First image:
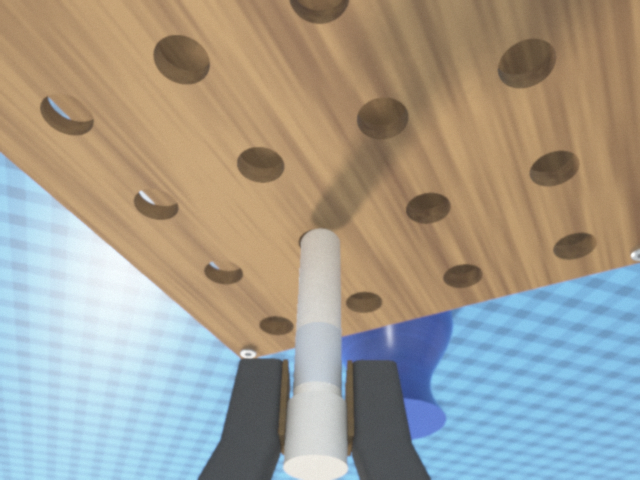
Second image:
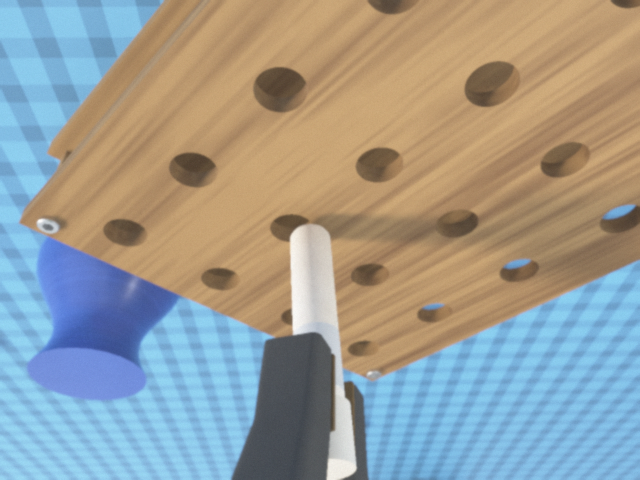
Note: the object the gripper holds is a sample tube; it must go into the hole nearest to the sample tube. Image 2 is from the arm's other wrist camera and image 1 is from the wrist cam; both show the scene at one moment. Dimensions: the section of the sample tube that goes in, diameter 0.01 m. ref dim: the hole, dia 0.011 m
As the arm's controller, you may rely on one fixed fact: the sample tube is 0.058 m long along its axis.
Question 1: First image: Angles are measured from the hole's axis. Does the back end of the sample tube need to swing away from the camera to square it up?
Yes
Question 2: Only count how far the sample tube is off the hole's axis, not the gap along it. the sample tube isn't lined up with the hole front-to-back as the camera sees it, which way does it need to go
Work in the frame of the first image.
back, away from the camera
